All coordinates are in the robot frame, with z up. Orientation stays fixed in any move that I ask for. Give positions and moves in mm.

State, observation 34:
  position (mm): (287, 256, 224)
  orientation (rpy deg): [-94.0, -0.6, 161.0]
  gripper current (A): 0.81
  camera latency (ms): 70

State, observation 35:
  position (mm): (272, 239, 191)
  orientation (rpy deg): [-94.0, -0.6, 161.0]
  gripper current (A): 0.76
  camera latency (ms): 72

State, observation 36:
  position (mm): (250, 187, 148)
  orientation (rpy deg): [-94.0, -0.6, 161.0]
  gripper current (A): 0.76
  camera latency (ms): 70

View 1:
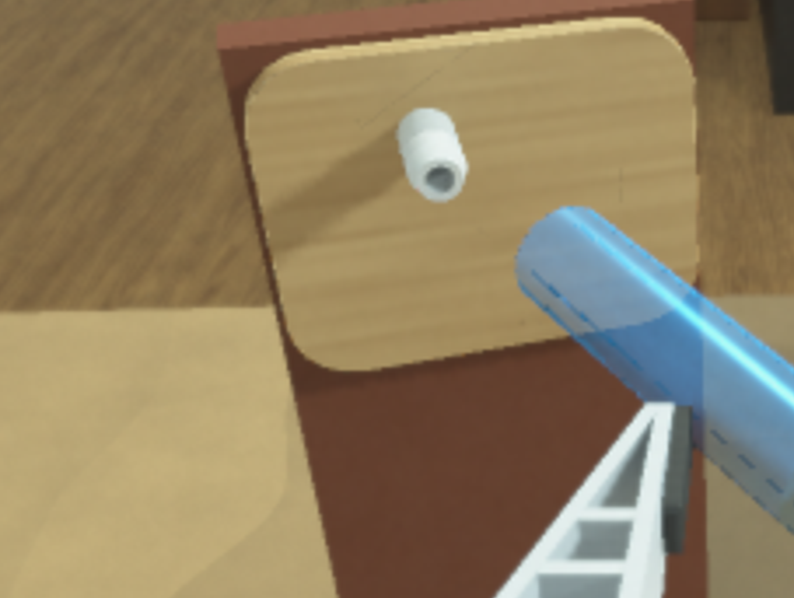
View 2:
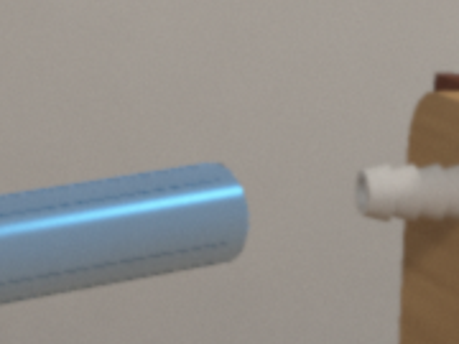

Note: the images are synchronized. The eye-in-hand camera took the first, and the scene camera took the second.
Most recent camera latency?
70 ms

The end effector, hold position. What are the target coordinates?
(250, 187, 148)

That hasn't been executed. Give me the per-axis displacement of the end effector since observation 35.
(-22, -52, -43)
